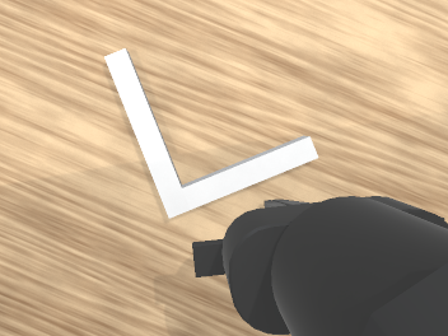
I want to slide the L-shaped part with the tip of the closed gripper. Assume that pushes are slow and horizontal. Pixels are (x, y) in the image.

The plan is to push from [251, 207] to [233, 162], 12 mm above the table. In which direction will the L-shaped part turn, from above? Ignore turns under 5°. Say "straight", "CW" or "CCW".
CCW
